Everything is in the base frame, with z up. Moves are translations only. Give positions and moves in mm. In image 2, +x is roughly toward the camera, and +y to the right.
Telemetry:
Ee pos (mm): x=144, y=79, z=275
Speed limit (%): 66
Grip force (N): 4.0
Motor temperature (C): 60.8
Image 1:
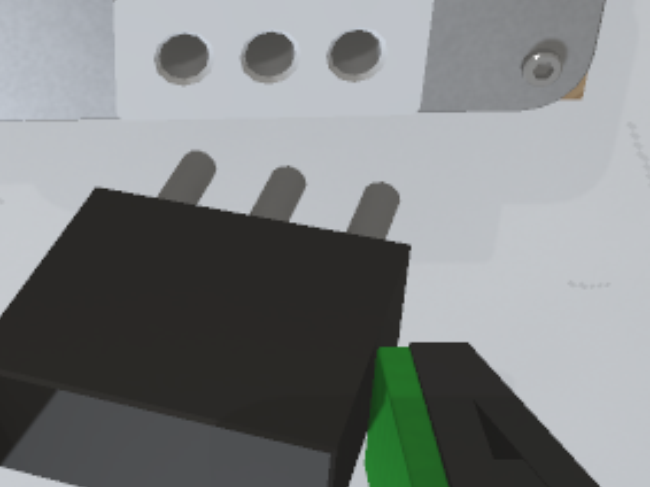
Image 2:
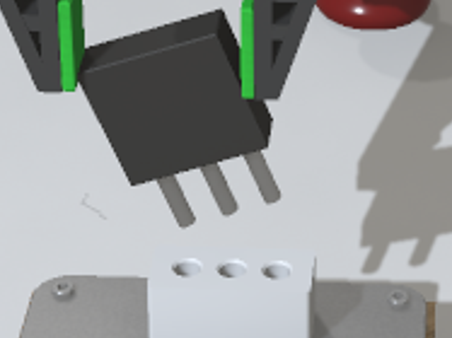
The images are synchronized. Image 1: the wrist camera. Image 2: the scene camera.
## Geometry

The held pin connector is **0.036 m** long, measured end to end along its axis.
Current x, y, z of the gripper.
x=144, y=79, z=275
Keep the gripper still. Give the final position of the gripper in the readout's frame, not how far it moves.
x=144, y=79, z=275
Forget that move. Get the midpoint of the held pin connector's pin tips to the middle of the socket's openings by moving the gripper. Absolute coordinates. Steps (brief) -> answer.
Now at x=144, y=79, z=275
Move by x=-4, y=0, z=-16
x: 144 - 4 = 140
y: 79 + 0 = 79
z: 275 - 16 = 259
Answer: x=140, y=79, z=259
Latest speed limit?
66%
